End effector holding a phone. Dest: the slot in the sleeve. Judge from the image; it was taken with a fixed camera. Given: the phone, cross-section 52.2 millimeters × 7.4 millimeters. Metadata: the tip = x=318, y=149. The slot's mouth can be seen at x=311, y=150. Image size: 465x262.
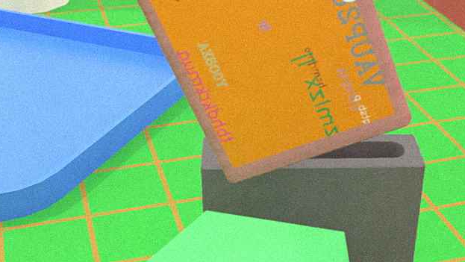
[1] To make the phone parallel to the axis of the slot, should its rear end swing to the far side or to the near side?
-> far side
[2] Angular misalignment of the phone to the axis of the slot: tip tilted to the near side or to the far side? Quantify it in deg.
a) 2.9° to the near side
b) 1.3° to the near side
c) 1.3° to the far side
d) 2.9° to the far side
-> d
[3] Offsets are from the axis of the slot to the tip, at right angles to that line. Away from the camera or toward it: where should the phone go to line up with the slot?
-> Away from it
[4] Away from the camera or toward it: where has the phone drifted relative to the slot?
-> Toward it
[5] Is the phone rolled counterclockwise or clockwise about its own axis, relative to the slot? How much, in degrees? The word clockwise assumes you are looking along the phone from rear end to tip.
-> clockwise, 1.8°
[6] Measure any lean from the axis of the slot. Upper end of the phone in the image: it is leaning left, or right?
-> left
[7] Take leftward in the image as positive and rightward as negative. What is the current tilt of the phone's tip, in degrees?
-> -21.6°
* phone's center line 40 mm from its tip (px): x=262, y=17
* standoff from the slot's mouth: 0.0096 m
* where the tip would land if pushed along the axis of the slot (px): x=316, y=179
